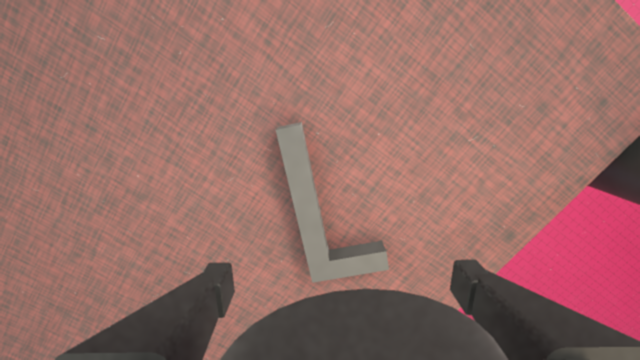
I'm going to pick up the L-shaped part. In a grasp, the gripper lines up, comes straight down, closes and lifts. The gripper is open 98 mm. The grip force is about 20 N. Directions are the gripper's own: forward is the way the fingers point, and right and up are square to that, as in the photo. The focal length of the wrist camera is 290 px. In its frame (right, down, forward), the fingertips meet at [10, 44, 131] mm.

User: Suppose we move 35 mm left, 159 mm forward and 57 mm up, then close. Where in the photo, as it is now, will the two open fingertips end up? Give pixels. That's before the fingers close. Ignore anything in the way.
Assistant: [237, 116] and [344, 115]

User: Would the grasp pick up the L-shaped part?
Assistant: No
